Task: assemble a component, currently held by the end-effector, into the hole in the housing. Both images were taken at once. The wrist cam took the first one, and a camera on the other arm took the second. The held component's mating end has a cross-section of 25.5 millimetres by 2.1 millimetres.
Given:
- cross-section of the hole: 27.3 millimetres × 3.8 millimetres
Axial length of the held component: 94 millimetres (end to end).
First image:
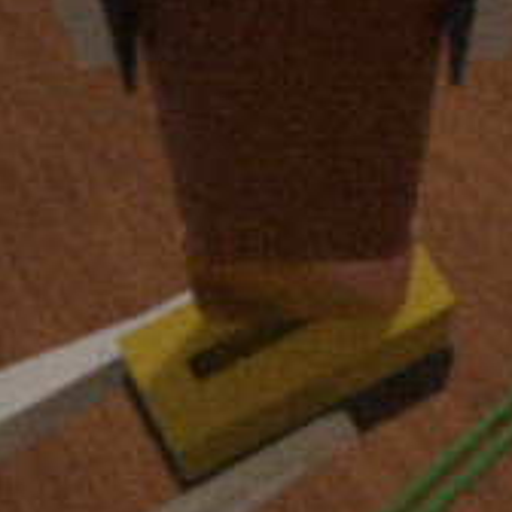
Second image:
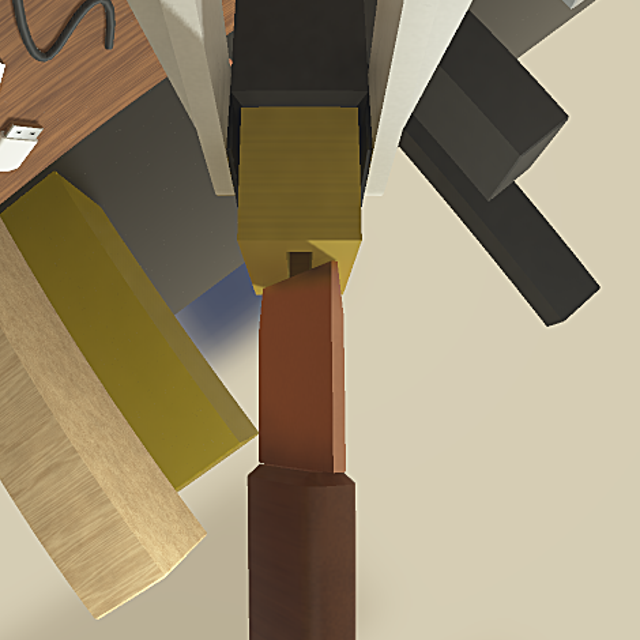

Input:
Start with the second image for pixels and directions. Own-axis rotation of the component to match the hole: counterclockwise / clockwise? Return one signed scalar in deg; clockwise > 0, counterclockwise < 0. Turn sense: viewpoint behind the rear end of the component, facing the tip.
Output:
-28

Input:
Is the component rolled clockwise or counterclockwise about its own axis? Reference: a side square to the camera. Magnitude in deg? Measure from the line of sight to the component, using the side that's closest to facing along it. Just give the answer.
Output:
28 deg clockwise

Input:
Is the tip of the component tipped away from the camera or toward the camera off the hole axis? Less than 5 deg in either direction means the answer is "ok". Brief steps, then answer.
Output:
If it were straight, the component would be seen about 78° from end-on
It's seen about 78° from end-on
Its rear end leans 78 - 78 = 0°
Answer: ok

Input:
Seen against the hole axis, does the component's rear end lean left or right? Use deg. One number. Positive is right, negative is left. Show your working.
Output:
Tip at (296,276)
50 mm back along its center line: (298,580)
If it were straight, that would be at (296,580)
The difference has a component of 2.0 px right
At about 6.29 px/mm, that's 2.0 / 6.29 = 0.3 mm
Its rear end leans asin(0.3 / 50) = 0° that way
Answer: 0

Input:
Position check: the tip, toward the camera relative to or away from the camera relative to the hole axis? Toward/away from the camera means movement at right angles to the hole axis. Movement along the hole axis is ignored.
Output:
away

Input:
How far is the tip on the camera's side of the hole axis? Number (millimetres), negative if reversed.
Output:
-1.9
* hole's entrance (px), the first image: (285,321)
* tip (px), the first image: (301,316)
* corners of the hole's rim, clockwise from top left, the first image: (183,358), (371,258), (386,283), (197,384)
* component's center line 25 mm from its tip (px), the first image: (298,248)
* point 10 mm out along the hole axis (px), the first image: (284,296)
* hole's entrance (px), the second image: (299,272)
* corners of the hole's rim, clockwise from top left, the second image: (286,252), (312,252), (309,288), (289,288)
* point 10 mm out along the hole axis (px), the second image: (299,333)
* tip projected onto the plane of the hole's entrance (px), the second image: (296,275)
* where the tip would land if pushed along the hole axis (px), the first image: (301,317)

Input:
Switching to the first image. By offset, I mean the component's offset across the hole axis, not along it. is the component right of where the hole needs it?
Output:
yes
